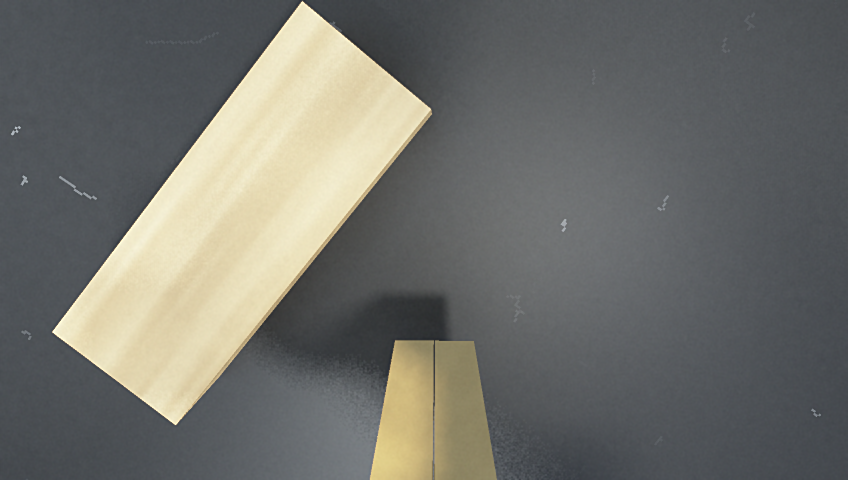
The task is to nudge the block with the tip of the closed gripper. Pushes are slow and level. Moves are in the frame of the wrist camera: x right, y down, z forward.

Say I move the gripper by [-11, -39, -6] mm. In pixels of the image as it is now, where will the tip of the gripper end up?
[361, 116]

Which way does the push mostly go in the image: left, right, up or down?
up

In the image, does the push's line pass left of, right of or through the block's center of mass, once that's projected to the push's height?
Right of it

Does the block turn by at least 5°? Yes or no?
Yes
